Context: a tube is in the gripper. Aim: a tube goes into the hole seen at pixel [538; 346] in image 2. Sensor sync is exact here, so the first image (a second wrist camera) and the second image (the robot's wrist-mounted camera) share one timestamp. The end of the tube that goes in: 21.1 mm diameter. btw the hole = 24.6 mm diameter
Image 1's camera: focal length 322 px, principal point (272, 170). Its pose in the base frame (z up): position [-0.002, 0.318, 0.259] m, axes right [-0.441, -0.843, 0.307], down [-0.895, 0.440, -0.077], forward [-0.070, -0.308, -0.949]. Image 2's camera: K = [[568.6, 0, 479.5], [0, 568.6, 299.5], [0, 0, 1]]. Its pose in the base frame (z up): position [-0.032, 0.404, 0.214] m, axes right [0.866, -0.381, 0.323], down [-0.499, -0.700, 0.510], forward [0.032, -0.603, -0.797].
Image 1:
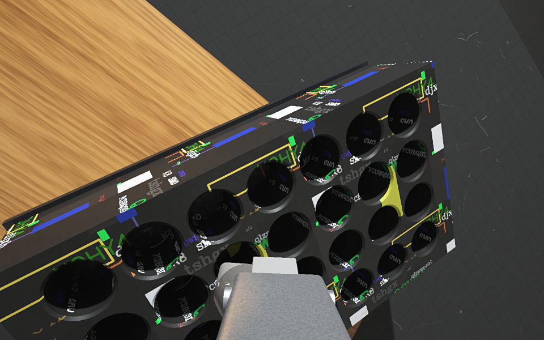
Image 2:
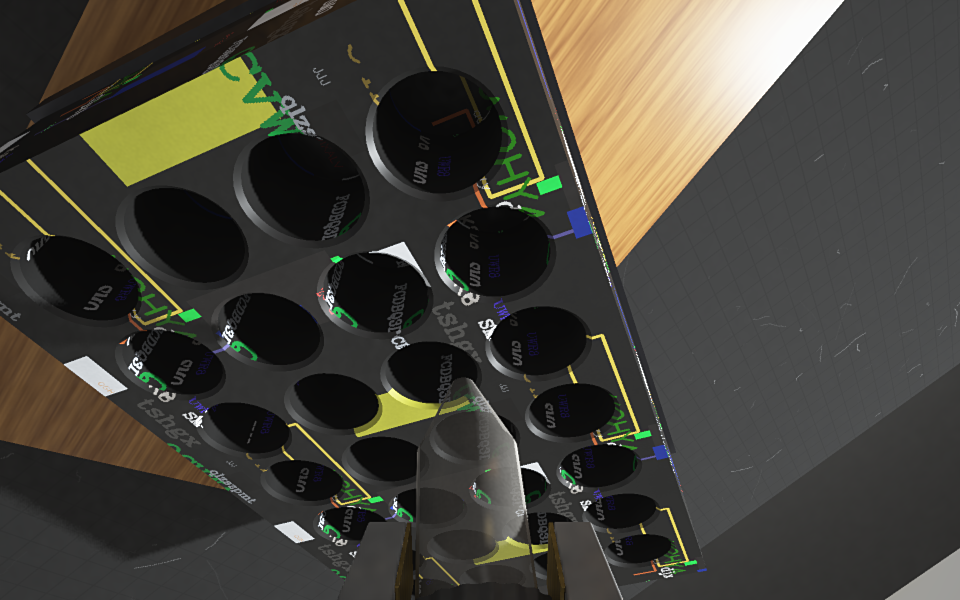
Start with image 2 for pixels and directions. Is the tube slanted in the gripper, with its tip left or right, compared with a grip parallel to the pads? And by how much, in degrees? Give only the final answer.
Left, 4°
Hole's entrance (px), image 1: (216, 217)
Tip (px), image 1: (225, 268)
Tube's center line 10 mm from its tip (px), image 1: (233, 279)
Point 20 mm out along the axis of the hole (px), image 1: (230, 235)
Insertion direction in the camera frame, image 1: [-0.44, -0.23, 0.87]
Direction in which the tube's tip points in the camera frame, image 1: [-0.44, -0.17, 0.88]
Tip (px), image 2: (462, 385)
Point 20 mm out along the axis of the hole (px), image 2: (546, 409)
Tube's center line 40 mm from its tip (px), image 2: (473, 552)
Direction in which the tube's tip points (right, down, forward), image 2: [-0.07, -0.65, 0.76]
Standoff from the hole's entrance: 12.5 mm
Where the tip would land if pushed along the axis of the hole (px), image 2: (463, 347)
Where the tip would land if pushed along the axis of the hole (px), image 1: (217, 255)
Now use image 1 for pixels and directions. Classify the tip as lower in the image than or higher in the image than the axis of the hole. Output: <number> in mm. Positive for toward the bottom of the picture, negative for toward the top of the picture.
19.0
